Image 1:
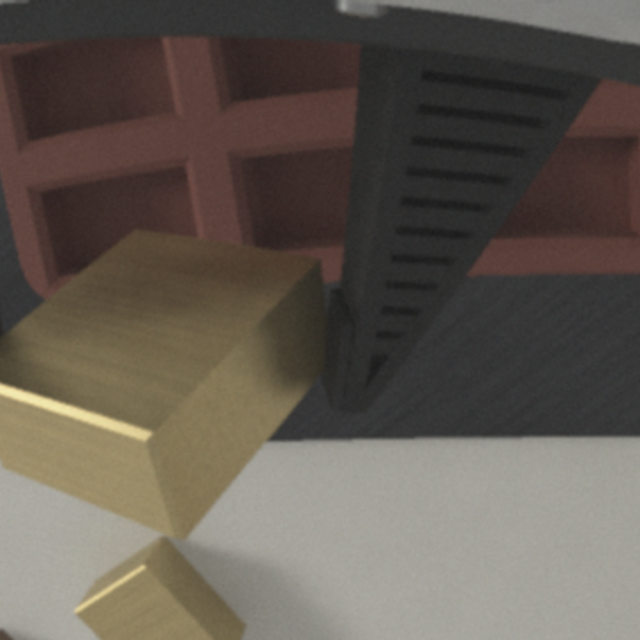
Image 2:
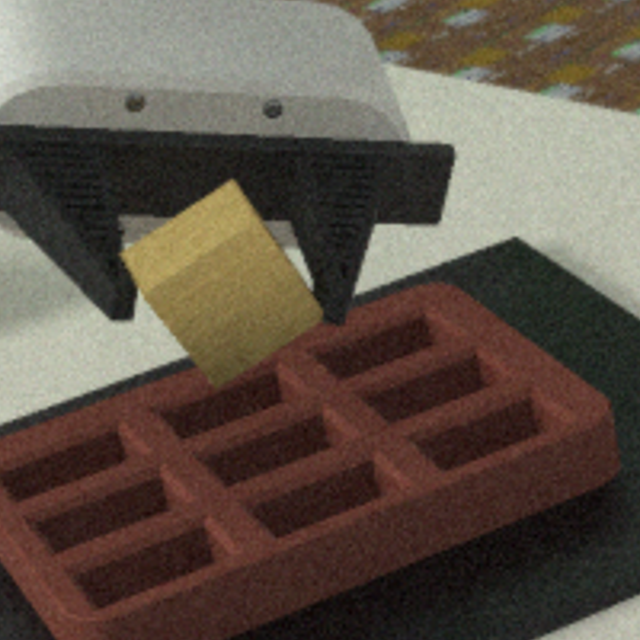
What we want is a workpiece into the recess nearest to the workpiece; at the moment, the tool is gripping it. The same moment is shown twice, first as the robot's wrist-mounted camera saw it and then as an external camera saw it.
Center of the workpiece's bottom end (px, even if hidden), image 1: (233, 289)
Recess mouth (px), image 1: (329, 199)
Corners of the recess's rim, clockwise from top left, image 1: (238, 159), (410, 142), (420, 243), (253, 255)
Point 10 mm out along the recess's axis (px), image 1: (323, 205)
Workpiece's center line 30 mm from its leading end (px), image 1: (107, 412)
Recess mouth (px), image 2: (324, 492)
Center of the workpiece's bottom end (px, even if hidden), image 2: (260, 332)
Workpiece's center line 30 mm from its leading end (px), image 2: (204, 259)
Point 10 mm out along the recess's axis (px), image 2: (317, 458)
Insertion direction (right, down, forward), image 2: [0.15, 0.87, 0.47]
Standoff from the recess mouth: 51 mm
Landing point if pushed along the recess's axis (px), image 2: (302, 515)
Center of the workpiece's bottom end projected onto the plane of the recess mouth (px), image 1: (290, 232)
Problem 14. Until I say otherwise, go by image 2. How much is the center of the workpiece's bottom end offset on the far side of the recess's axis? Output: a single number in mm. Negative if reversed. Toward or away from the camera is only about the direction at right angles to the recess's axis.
-9
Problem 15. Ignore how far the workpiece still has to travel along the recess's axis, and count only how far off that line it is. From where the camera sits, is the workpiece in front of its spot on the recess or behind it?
in front
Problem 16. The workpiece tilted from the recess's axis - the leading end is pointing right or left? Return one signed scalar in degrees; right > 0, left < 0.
16
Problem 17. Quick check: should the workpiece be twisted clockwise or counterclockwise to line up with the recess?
counterclockwise
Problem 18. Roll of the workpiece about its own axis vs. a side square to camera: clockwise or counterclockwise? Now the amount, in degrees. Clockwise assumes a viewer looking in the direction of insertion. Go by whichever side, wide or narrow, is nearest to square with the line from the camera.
Clockwise, 5 deg
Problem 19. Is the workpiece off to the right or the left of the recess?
It's off to the left.
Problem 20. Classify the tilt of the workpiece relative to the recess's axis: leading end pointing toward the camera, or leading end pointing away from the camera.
Away
